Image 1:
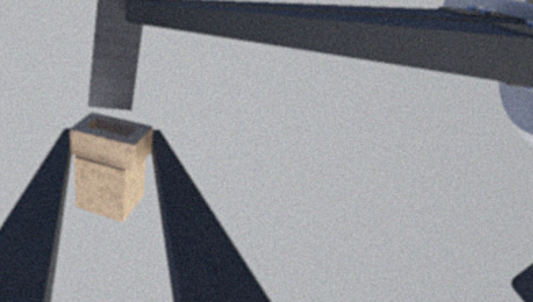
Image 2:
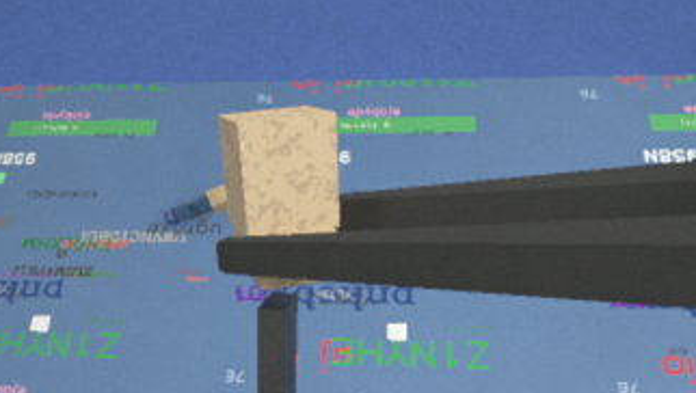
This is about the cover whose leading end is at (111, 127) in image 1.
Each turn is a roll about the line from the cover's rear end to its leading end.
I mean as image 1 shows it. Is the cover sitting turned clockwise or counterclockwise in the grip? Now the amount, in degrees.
27 degrees clockwise
